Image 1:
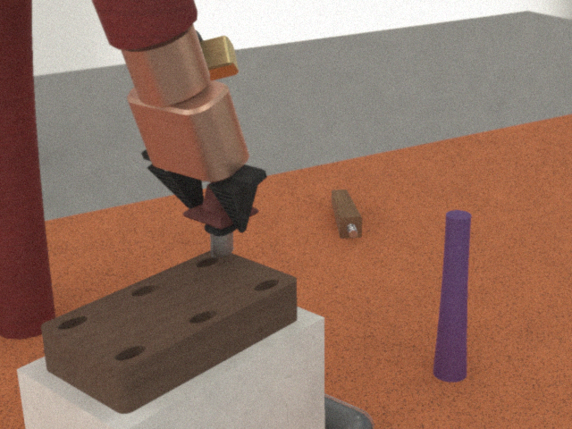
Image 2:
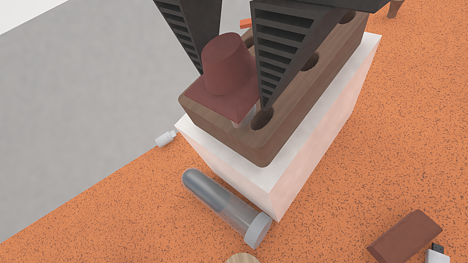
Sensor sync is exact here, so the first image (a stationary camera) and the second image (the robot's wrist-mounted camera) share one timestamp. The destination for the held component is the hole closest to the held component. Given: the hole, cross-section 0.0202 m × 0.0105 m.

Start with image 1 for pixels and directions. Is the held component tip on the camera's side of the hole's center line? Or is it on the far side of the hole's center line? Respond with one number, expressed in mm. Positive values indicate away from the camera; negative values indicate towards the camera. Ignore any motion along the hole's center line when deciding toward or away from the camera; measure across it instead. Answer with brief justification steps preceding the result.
Image 1: tip at (222, 253), hole at (208, 261)
Image 2: tip at (245, 116), hole at (261, 117)
Let g be the gap along the axis, d the offset away from image 1's camera, and s the offset to the right in image 1
s ≈ 9.9 mm
In image 1 it looks 5.0 mm out along the axis: 0.91 g + 0.42 d = 5.0
In image 2 it looks 2.6 mm out along the axis: 0.59 g - 0.81 d - 0.03 s = 2.6
Solving: g = 5.3 mm, d = 0.3 mm
=> +0.3
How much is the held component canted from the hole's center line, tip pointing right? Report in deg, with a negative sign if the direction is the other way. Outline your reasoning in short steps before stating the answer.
Tip at (222, 253)
30 mm back along its center line: (220, 212)
If it were straight, that would be at (220, 212)
The difference has a component of 0.6 px right
At about 1.49 px/mm, that's 0.6 / 1.49 = 0.4 mm
Its tail end leans asin(0.4 / 30) = 1° that way, so its tip points left
=> -1
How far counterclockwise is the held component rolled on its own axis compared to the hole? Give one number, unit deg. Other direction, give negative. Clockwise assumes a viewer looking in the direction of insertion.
+2
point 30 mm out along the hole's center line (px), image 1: (206, 221)
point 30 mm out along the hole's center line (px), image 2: (254, 83)
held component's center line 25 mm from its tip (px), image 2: (235, 88)
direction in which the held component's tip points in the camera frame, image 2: [0.24, 0.52, 0.82]
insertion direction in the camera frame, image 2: [0.23, 0.52, 0.82]
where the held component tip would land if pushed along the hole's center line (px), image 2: (246, 121)
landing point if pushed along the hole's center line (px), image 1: (222, 260)
